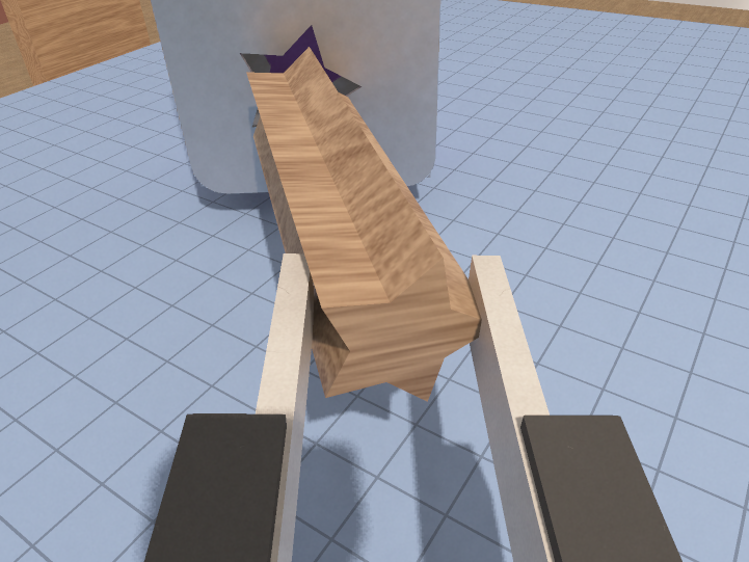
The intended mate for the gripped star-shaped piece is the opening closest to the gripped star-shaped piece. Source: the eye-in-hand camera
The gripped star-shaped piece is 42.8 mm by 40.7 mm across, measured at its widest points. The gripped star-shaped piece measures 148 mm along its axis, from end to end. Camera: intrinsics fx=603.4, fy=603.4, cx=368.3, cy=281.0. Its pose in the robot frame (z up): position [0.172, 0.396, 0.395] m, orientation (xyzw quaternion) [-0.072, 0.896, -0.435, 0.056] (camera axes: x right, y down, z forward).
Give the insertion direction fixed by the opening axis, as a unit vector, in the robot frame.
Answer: [0.19, -0.98, 0.00]

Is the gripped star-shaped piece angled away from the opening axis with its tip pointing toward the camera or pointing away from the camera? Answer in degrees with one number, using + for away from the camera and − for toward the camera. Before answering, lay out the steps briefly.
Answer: Tip at (294, 101)
50 mm back along its center line: (318, 153)
If it were straight, that would be at (281, 157)
The difference has a component of 10.9 px toward the camera
At about 2.64 px/mm, that's 10.9 / 2.64 = 4.1 mm
Its back end leans asin(4.1 / 50) = 5° that way, so its tip points away from the camera
Answer: +5

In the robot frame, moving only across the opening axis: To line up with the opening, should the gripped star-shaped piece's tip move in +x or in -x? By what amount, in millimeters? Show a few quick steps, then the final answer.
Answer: Move right ≈ 0.1 mm, along [-0.93, -0.18, -0.32]
Move away from the camera ≈ -0.7 mm, along [0.32, 0.06, -0.95]
x: 0.1 × -0.93 + -0.7 × 0.32 = -0.3 mm
Answer: -x, 0.3 mm

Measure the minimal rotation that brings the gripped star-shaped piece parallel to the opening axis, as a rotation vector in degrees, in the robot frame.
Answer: [0, 0, -14]

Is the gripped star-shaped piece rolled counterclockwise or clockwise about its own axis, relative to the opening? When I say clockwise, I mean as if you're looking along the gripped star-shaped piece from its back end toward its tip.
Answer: Clockwise

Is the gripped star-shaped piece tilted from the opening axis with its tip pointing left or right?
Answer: Left

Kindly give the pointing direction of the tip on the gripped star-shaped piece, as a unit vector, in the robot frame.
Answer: [0.43, -0.90, 0.00]

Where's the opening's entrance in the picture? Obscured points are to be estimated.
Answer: (297, 89)

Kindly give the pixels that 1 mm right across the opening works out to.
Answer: 2.4

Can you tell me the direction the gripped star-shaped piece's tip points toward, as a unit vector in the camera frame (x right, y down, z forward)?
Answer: [-0.26, -0.59, 0.77]

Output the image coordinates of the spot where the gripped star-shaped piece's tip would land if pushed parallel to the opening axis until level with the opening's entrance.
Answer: (297, 90)
